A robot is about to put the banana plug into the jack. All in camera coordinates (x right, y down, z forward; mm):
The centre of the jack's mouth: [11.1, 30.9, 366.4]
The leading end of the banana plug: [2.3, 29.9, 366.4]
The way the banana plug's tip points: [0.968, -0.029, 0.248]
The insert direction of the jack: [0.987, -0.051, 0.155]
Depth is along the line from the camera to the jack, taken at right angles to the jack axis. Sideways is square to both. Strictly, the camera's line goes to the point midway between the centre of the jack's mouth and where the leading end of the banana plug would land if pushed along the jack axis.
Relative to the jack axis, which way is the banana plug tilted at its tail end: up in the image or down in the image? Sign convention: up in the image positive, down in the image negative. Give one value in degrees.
+1
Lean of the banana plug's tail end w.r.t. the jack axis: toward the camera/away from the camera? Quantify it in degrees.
Toward, 6°
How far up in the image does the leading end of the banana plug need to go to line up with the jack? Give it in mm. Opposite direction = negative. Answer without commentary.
-1.5
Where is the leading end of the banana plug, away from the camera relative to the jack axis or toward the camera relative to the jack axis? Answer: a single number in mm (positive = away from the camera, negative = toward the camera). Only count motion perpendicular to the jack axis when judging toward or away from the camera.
+1.2
